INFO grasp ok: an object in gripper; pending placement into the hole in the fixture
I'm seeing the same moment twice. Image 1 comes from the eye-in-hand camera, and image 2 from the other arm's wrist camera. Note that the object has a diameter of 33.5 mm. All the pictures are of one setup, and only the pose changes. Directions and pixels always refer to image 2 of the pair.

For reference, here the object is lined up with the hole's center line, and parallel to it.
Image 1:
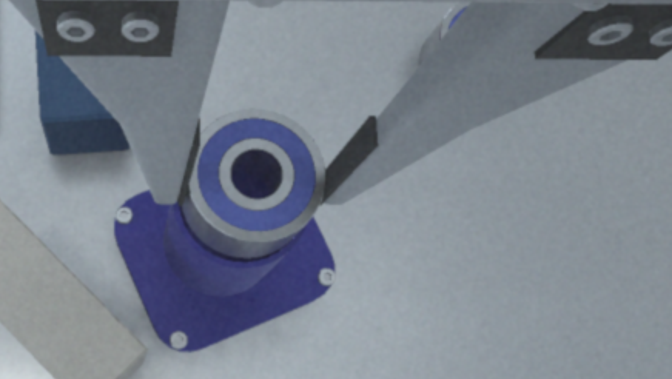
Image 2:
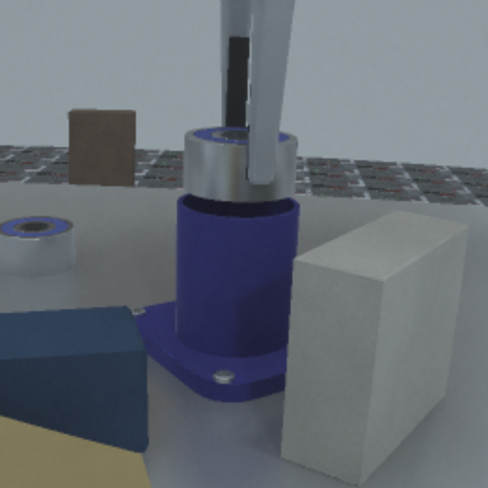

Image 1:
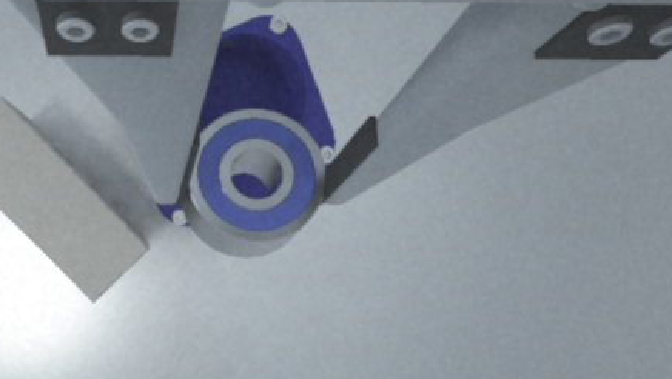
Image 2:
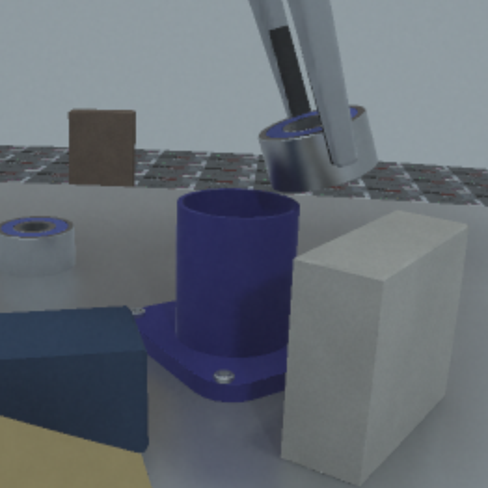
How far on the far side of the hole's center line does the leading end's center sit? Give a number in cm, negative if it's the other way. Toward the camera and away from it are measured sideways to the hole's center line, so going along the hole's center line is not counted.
0.58
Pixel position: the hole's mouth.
(238, 202)

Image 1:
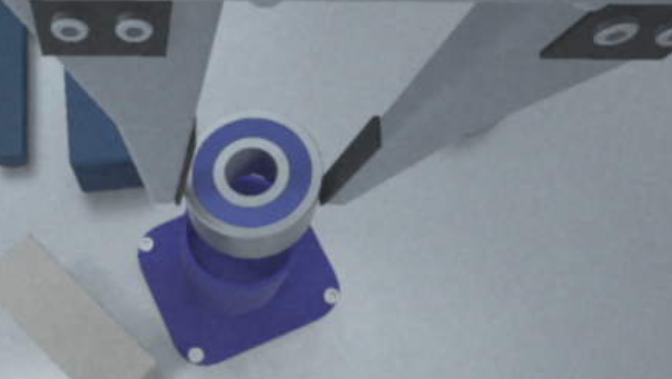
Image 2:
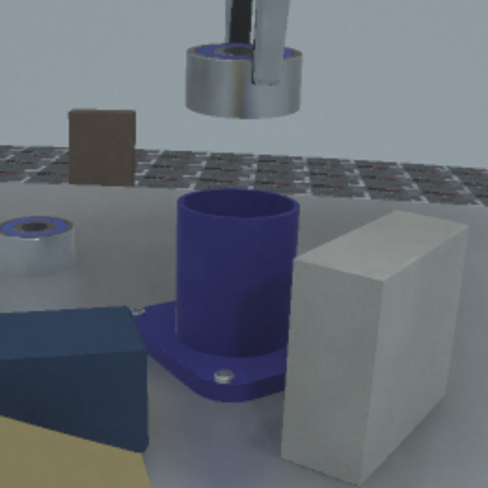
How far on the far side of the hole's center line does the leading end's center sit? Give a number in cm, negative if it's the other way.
0.00
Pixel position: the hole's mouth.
(238, 202)

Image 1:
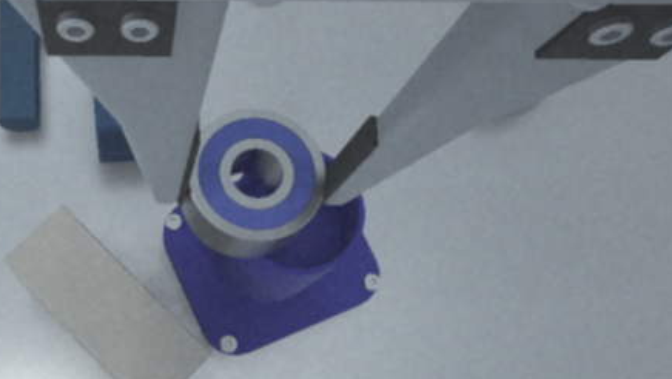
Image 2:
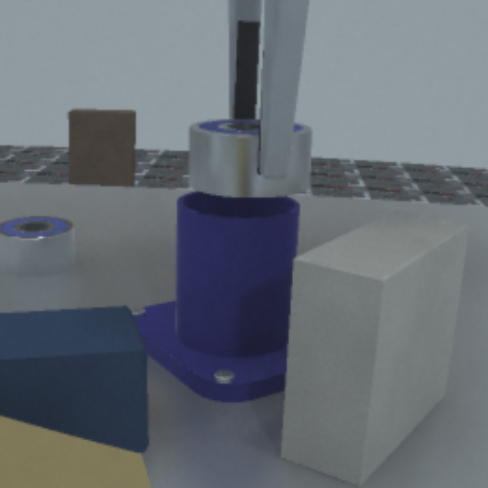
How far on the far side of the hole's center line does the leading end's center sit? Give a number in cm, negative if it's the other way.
-1.68
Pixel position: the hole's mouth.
(238, 202)
